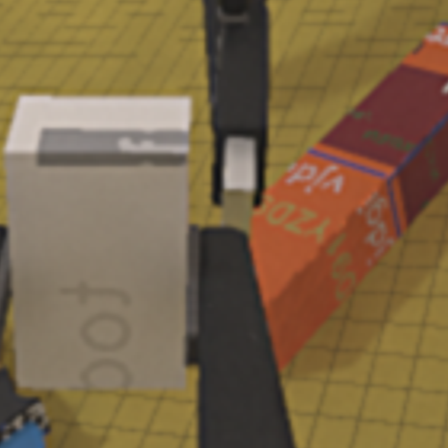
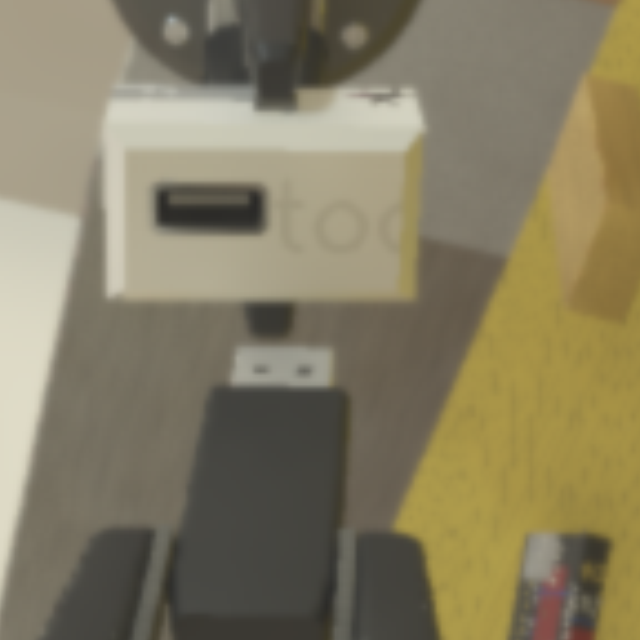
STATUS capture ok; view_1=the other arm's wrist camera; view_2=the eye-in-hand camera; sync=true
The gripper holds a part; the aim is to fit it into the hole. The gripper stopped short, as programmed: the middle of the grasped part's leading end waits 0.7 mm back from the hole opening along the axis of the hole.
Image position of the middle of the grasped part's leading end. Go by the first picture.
(236, 219)
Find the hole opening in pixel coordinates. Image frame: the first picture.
(96, 164)
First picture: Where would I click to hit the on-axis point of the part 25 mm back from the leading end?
(241, 118)
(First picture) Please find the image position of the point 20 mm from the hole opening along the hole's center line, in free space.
(107, 93)
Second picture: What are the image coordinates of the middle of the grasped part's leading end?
(286, 361)
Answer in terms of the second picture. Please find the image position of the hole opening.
(208, 208)
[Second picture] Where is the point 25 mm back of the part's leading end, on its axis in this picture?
(270, 478)
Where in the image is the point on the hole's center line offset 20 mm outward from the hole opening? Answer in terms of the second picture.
(203, 280)
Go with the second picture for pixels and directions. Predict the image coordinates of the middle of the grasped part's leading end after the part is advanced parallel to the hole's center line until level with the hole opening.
(286, 359)
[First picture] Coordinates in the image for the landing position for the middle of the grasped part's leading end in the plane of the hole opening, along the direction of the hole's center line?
(236, 222)
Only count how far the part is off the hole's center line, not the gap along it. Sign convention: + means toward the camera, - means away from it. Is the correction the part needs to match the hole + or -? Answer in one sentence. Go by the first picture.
The correction is +.
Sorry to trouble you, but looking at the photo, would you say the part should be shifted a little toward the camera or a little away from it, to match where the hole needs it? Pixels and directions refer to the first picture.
toward
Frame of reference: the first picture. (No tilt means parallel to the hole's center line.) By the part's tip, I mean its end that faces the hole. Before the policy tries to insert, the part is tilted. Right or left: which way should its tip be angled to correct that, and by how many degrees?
Right, 2.5 degrees
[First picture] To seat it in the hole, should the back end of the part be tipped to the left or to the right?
left
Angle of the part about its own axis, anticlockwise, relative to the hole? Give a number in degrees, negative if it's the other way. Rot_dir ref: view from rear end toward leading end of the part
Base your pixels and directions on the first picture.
1.7
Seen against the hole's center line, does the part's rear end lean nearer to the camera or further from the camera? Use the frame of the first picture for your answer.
nearer
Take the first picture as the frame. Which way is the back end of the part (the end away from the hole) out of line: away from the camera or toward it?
Toward it
